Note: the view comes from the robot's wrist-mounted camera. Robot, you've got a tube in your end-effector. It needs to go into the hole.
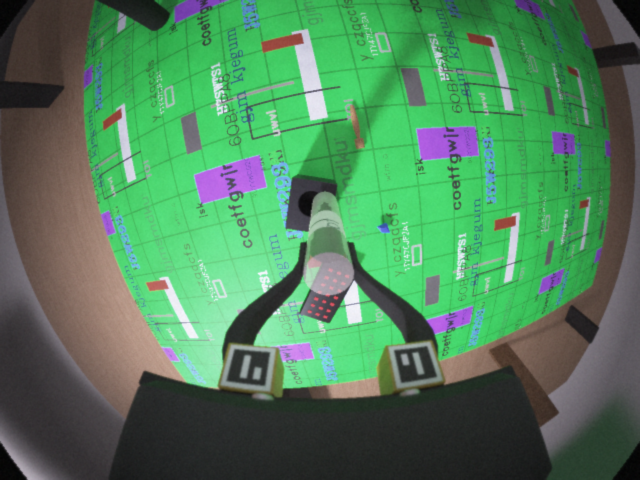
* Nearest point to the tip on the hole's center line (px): x=311, y=206
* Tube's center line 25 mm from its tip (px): x=325, y=210
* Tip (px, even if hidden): x=324, y=203

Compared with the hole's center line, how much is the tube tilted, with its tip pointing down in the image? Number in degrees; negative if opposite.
-5

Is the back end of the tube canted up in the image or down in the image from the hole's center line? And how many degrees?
5° down
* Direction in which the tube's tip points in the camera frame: [0.01, -0.40, 0.92]
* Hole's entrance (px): x=311, y=204
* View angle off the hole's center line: 11°
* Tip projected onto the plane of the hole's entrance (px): x=324, y=201
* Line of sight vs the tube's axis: 15°

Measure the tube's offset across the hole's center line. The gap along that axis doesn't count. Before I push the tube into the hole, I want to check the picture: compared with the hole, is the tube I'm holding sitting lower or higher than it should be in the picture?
higher

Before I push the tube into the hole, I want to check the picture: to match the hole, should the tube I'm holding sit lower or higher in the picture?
lower

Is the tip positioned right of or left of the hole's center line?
Right

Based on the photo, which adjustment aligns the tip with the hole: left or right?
Left
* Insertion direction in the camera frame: [0.00, -0.33, 0.95]
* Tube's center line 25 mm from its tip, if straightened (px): x=325, y=208
